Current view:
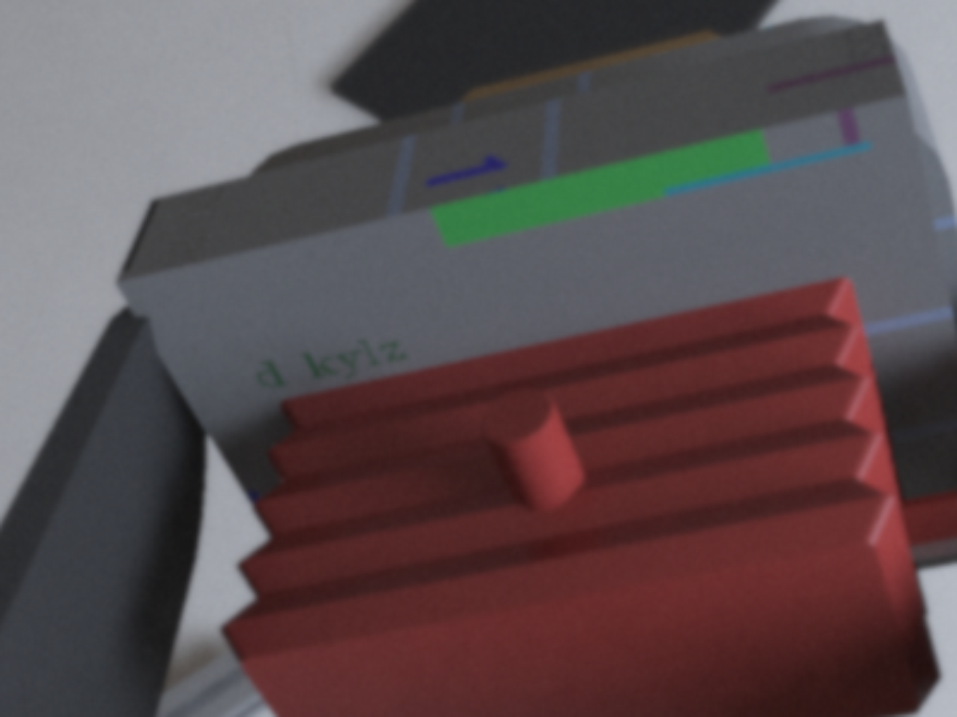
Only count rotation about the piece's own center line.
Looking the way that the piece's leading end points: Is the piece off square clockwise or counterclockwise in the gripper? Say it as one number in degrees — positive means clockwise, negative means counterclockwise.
-16
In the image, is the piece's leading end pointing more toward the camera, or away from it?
Away
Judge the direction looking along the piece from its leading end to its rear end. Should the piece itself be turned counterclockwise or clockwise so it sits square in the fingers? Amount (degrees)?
16° counterclockwise
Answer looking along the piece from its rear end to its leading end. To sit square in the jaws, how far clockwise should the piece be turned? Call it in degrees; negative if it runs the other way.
16
